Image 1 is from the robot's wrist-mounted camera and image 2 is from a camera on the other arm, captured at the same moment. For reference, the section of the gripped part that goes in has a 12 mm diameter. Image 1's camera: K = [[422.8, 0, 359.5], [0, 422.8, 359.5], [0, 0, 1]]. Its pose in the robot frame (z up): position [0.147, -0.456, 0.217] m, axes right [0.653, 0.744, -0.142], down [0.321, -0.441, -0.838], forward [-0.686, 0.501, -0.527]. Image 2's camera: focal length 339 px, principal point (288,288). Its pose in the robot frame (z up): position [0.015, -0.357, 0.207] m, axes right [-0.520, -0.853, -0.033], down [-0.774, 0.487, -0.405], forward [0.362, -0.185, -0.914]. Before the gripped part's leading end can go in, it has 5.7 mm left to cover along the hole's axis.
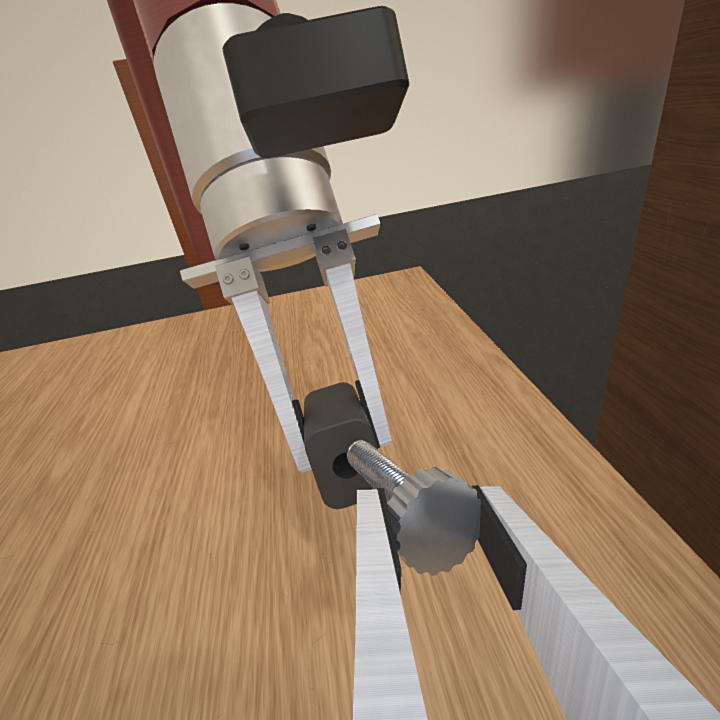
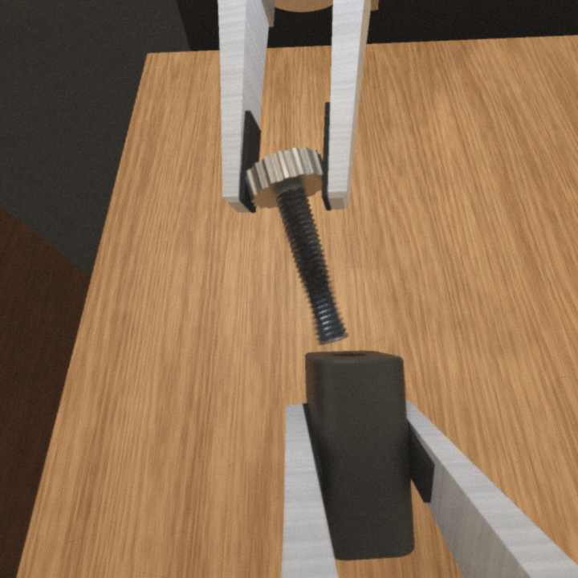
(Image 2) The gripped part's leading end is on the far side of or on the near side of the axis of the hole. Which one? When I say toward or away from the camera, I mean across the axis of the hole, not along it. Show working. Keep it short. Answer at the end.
Image 2: tip at (333,340), hole at (349,354)
Image 1: tip at (359,453), hole at (346,465)
Let g be the gap along the axis, d the offset away from image 2's camera, and s the offset to the right in image 2
s ≈ -5.4 mm
In image 2 it looks 5.0 mm out along the axis: 1.0 g + 0.08 d = 5.0
In image 1 it looks -3.7 mm out along the axis: 0.46 g + 0.88 d - 0.11 s = -3.7
Solving: g = 5.6 mm, d = -7.8 mm
So: near side
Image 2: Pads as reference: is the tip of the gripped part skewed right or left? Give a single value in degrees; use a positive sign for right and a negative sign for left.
18
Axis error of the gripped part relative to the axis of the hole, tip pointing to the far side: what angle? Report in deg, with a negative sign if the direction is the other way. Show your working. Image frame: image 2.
If it were straight, the gripped part would be seen about 88° from end-on
It's seen about 84° from end-on
Its rear end leans 88 - 84 = 4° to the near side, so its tip points to the far side
So: 4
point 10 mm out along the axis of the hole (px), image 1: (349,476)
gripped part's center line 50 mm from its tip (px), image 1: (417,504)
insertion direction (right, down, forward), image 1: [-0.13, -0.22, 0.97]
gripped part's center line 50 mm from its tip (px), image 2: (294,207)
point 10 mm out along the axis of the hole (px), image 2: (347,327)
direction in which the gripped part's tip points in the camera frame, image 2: [0.28, 0.96, -0.07]
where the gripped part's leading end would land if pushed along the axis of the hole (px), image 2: (334,356)
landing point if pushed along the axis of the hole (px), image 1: (357,447)
